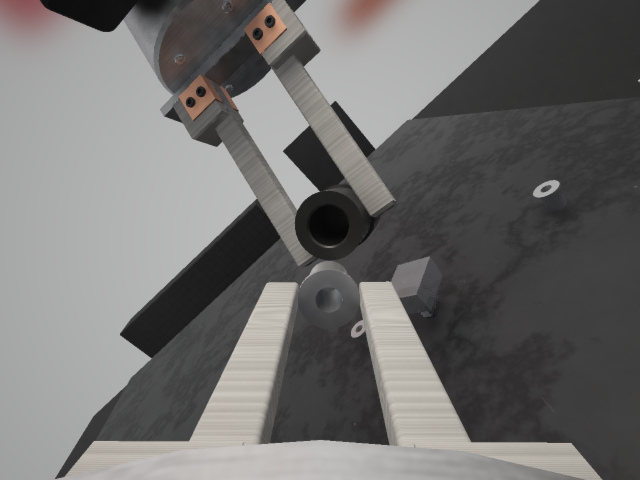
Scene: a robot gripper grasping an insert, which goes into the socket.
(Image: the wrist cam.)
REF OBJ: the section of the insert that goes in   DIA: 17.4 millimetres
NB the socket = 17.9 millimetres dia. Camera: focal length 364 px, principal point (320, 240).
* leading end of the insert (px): (328, 280)
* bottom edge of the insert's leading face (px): (328, 298)
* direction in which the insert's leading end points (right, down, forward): [0.02, -0.22, 0.97]
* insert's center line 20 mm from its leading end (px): (328, 297)

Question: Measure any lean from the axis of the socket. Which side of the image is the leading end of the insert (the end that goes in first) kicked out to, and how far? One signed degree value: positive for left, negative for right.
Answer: 14°
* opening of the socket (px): (328, 226)
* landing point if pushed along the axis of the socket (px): (330, 277)
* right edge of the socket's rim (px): (348, 226)

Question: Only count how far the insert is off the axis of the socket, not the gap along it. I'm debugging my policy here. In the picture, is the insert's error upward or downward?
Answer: Downward

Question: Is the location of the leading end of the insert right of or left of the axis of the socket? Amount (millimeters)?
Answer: right, 1.3 mm

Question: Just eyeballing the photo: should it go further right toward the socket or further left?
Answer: It should go further left.
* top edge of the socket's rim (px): (328, 205)
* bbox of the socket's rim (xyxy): [308, 205, 348, 246]
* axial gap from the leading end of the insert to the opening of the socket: 3.6 mm
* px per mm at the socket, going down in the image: 2.3
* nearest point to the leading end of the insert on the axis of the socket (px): (326, 227)
